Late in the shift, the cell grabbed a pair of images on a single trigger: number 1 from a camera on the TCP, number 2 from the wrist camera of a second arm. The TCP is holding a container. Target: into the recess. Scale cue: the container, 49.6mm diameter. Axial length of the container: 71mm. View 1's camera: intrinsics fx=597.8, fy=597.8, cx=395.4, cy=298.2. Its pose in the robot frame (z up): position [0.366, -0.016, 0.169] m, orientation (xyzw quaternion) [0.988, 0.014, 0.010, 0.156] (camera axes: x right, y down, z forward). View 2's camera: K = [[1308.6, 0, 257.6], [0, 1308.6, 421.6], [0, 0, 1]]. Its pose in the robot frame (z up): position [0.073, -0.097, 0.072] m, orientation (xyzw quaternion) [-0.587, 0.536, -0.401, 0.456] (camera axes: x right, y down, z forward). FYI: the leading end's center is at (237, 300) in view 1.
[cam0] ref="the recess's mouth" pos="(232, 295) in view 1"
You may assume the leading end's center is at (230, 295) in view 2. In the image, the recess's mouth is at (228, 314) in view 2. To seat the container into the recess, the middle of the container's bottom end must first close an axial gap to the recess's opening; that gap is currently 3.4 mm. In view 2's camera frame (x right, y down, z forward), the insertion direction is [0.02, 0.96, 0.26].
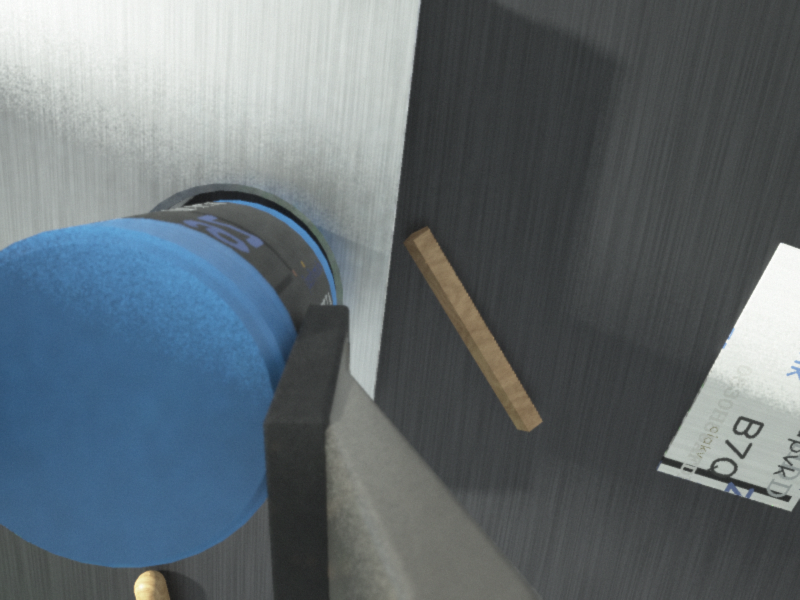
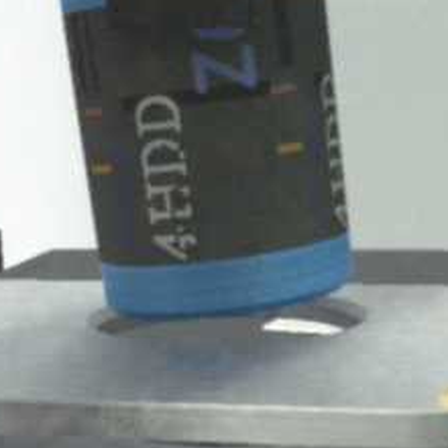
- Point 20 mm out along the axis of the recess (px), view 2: (226, 213)
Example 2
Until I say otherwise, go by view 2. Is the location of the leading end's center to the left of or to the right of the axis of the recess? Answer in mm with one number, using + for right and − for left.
0.6
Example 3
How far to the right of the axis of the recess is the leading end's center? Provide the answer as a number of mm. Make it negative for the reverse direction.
0.6
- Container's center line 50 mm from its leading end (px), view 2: (197, 36)
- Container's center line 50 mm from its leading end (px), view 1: (162, 364)
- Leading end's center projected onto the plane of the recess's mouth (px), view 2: (231, 312)
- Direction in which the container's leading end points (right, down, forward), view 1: [-0.01, -0.21, 0.98]
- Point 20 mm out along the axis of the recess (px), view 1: (210, 322)
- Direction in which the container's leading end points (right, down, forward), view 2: [0.12, 0.96, 0.26]
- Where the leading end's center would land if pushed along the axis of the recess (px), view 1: (240, 296)
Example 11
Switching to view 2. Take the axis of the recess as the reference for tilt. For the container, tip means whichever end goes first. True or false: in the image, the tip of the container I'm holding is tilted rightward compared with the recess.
True
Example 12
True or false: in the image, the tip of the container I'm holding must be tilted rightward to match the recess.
False
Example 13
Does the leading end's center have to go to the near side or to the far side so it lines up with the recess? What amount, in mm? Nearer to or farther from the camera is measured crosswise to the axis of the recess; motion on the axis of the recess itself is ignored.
Near side, 2.1 mm
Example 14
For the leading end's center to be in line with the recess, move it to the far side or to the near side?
Near side
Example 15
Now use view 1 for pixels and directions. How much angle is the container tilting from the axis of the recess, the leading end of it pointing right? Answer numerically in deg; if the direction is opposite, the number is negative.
0
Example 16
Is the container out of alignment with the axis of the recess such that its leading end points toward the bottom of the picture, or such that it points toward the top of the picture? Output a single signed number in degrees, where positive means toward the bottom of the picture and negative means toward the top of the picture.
6
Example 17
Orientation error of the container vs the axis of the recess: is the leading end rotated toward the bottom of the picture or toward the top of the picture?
Down
